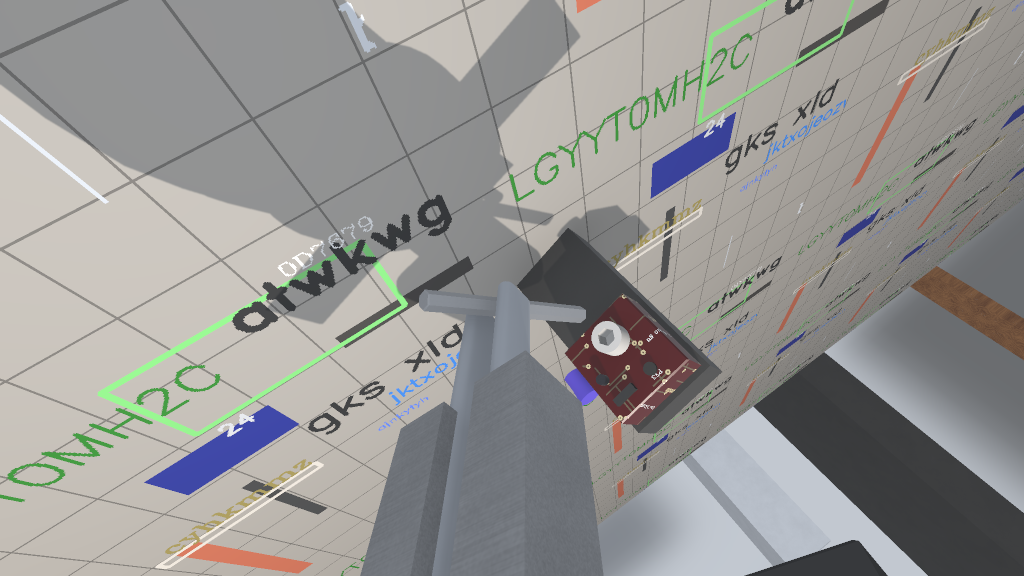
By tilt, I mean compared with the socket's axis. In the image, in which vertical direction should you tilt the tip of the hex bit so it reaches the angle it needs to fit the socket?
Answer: Down
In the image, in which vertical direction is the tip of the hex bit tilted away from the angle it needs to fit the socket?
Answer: Up
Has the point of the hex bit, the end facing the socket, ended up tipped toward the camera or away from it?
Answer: Toward the camera
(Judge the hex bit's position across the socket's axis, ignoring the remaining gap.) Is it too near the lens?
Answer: No
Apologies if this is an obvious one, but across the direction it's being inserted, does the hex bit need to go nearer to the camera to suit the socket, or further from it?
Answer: nearer
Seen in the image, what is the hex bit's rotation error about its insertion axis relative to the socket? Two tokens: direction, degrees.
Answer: clockwise 15
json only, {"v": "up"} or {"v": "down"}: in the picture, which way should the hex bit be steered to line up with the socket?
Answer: {"v": "down"}
